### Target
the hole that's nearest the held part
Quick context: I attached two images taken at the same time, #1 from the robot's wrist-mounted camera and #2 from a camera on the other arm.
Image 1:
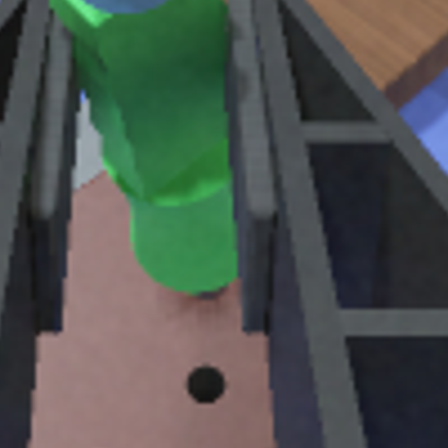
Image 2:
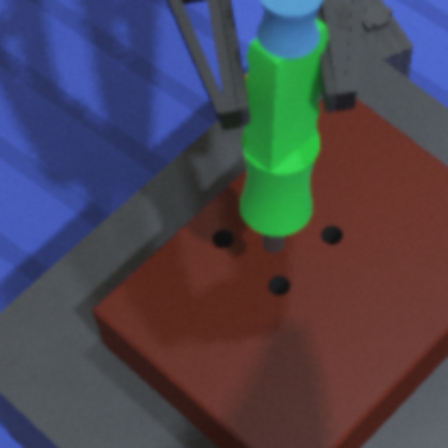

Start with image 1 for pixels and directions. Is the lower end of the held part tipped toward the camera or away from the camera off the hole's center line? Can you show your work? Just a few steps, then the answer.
Lower end at [208, 281]
50 mm back along its center line: [150, 45]
If it were straight, that would be at [190, 8]
The difference has a component of 32.0 px toward the camera
At about 9.13 px/mm, that's 32.0 / 9.13 = 3.5 mm
Its rear end leans asin(3.5 / 50) = 4° that way, so its lower end points away from the camera
So: away

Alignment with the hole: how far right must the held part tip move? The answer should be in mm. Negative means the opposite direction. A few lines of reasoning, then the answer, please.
Lower end at [208, 281], hole at [205, 384]
Gap along the axis ≈ 24.0 mm
Pushed straight in, it lands at [213, 369]
Its miss has a component of 8.9 px right
Scale that way ≈ 7.78 px/mm
Offset = 8.9 / 7.78 = 1.1 mm
So: -1.1

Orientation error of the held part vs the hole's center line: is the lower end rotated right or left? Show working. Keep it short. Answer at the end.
Lower end at [208, 281]
50 mm back along its center line: [150, 45]
If it were straight, that would be at [190, 8]
The difference has a component of 42.6 px left
At about 11.62 px/mm, that's 42.6 / 11.62 = 3.7 mm
Its rear end leans asin(3.7 / 50) = 4° that way, so its lower end points right
So: right

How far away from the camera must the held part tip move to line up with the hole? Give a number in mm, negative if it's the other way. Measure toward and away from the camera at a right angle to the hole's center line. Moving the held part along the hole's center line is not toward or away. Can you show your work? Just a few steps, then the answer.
Image 1: lower end at [208, 281], hole at [205, 384]
Image 2: lower end at [273, 243], hole at [279, 285]
Let g be the gap along the axis, d the offset away from image 1's camera, and s the offset to the right in image 1
s ≈ 1.1 mm
In image 1 it looks 11.3 mm out along the axis: 0.39 g + 0.92 d - 0.01 s = 11.3
In image 2 it looks 8.6 mm out along the axis: 0.44 g - 0.89 d - 0.13 s = 8.6
Solving: g = 24.1 mm, d = 2.1 mm
So: -2.1

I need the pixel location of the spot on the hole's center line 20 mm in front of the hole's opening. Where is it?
[200, 313]

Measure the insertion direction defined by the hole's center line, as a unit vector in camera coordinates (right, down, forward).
[0.06, 0.66, 0.75]

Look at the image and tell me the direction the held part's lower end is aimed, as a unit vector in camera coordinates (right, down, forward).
[0.13, 0.60, 0.79]

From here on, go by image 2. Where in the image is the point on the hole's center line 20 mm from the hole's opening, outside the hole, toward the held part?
[277, 243]

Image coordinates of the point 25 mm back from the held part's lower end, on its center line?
[278, 170]

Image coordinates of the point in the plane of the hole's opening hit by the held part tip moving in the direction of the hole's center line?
[275, 294]

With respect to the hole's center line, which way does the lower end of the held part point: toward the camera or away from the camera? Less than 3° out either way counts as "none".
toward

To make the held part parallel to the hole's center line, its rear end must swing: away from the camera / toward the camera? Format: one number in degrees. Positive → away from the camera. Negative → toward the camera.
-5
